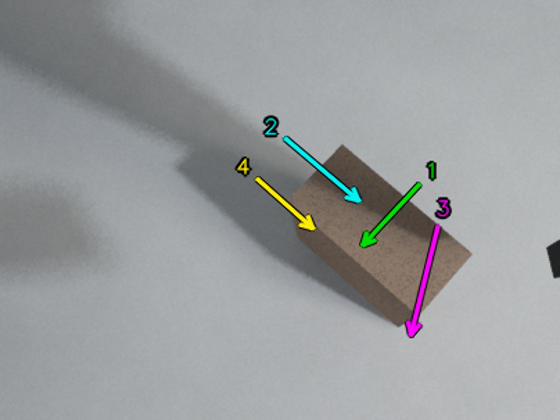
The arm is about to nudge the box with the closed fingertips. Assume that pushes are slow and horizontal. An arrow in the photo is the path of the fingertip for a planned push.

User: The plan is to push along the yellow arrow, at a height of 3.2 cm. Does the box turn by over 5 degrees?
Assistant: Yes.
